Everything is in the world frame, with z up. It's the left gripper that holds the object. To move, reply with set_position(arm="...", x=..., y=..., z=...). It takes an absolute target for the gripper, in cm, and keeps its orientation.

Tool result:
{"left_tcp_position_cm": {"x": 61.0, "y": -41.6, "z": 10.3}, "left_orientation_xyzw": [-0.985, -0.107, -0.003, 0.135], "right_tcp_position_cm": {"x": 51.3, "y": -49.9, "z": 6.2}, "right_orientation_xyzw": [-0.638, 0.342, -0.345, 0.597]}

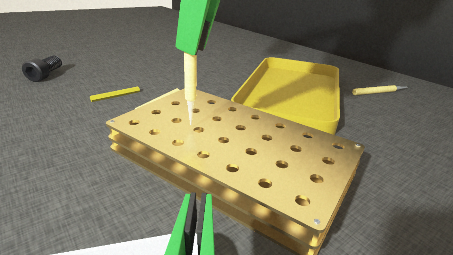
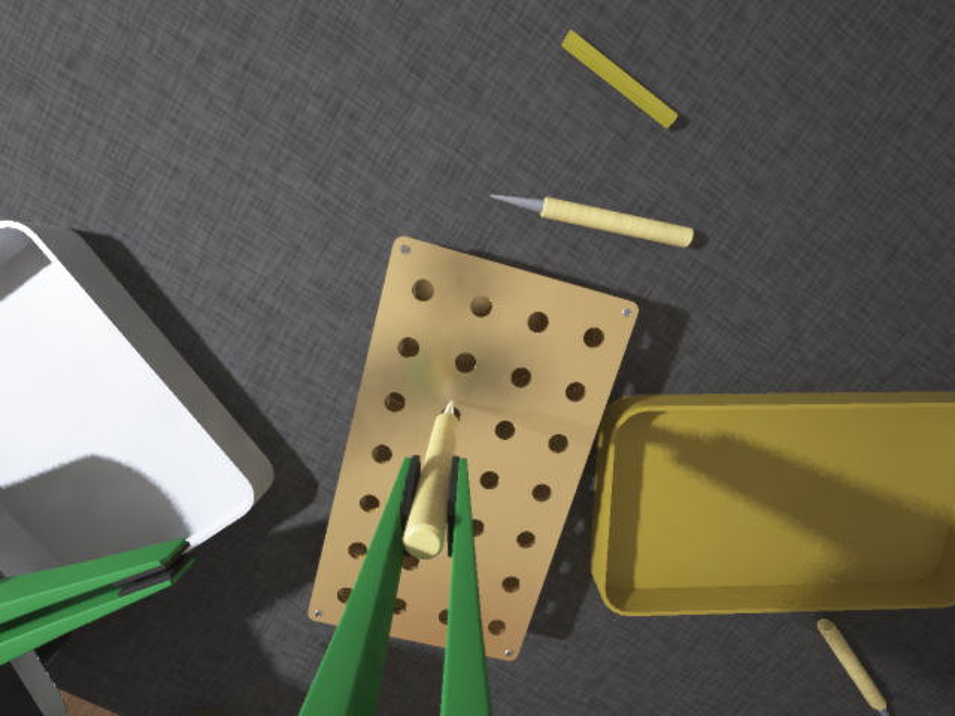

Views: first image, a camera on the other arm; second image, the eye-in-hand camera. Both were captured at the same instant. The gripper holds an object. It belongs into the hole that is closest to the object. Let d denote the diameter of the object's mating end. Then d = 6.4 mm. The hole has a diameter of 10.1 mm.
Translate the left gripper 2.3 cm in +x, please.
set_position(arm="left", x=63.3, y=-41.6, z=10.3)
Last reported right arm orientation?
[-0.638, 0.342, -0.345, 0.597]
